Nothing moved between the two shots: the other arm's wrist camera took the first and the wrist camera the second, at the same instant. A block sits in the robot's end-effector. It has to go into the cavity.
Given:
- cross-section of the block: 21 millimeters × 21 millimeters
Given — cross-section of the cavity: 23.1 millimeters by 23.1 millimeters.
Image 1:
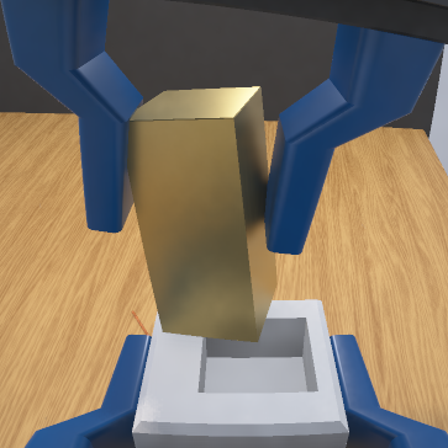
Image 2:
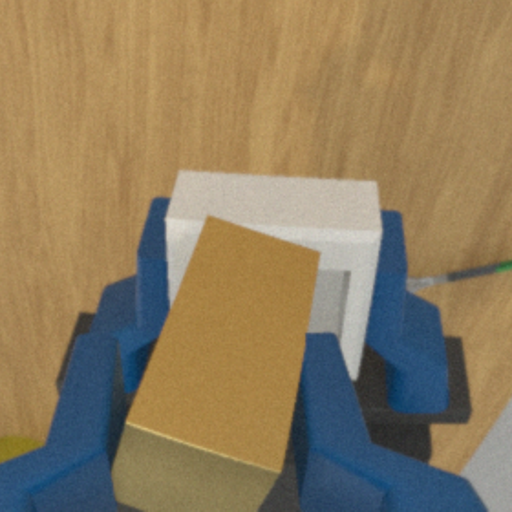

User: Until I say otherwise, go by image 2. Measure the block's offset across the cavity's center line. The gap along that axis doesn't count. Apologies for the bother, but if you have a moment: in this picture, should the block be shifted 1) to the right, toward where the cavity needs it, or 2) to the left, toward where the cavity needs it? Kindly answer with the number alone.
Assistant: 1

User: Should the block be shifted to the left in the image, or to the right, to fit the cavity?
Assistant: It should be shifted to the right.

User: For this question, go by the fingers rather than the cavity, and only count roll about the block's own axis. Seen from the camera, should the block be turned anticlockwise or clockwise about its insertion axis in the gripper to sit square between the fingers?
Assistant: Anticlockwise

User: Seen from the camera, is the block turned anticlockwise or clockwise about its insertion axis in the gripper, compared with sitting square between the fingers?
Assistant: Clockwise

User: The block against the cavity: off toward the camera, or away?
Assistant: toward the camera

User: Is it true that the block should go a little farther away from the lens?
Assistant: Yes

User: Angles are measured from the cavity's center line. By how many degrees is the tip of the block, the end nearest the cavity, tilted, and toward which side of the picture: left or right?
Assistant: 6° to the right

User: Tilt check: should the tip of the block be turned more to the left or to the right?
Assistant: left

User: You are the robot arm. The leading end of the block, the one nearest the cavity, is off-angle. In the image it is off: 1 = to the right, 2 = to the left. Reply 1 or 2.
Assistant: 1

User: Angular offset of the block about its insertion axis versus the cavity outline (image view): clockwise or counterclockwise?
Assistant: clockwise

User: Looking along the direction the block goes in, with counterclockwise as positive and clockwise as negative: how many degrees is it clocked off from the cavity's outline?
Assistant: -14°

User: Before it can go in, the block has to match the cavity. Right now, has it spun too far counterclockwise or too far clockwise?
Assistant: clockwise
